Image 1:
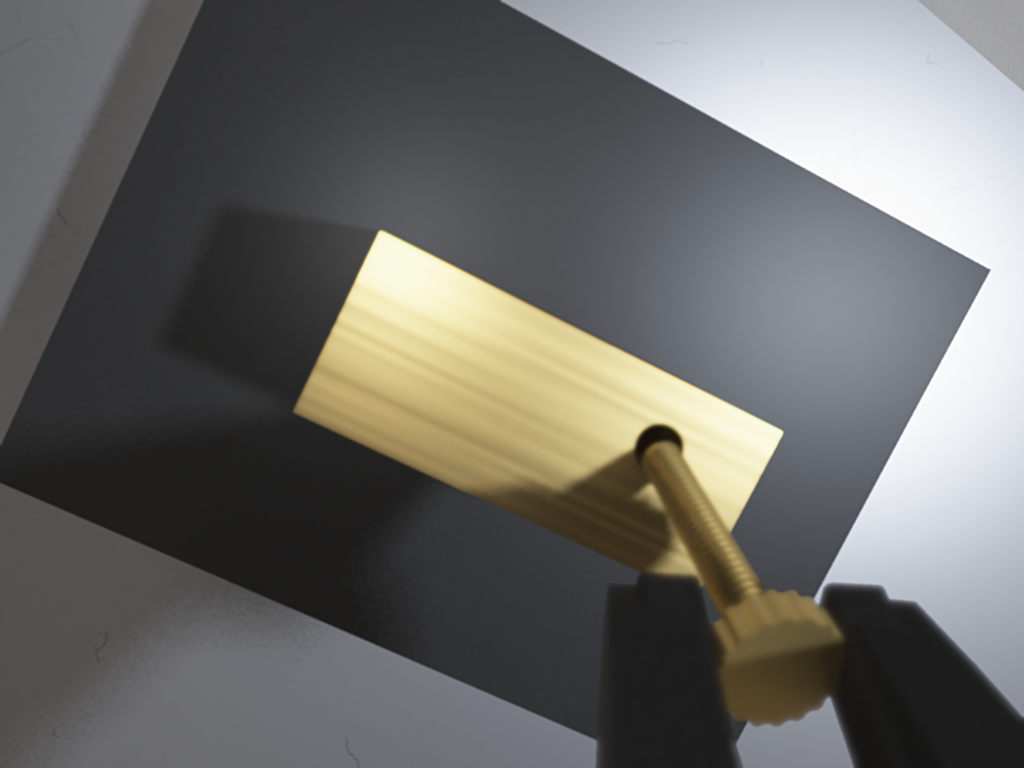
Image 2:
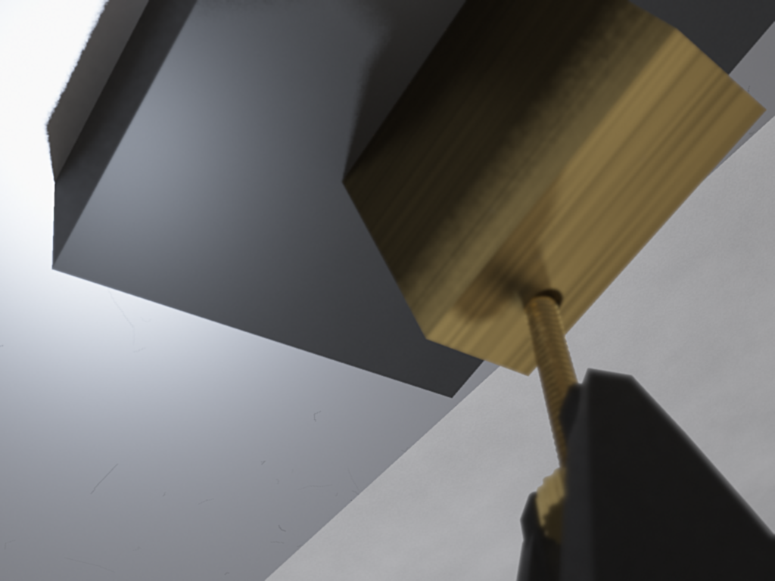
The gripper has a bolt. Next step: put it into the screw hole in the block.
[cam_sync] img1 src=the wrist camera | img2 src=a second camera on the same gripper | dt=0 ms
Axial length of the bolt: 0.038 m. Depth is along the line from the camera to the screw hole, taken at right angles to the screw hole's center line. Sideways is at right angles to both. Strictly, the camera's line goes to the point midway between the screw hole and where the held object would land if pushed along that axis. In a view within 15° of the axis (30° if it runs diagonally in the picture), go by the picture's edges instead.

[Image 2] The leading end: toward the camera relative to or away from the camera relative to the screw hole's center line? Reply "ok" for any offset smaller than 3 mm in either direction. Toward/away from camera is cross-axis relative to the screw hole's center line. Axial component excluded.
ok
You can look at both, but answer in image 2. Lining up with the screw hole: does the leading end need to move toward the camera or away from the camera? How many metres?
away, 0.0007 m
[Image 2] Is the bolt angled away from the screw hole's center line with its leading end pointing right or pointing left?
right
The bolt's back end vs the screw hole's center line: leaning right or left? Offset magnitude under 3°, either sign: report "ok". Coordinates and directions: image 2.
left
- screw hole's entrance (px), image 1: (659, 448)
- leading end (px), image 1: (661, 459)
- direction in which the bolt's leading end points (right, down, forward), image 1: [-0.15, -0.43, 0.89]
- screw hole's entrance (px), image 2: (544, 304)
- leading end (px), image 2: (540, 308)
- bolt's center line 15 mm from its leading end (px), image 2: (558, 378)
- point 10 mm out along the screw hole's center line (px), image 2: (576, 346)
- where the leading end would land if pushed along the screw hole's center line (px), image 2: (538, 305)
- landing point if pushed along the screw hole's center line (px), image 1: (660, 457)
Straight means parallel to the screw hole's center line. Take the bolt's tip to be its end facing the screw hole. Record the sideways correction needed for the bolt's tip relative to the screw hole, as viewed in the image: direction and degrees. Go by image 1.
Right, 3°
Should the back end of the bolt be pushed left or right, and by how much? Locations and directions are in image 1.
Left, 3°
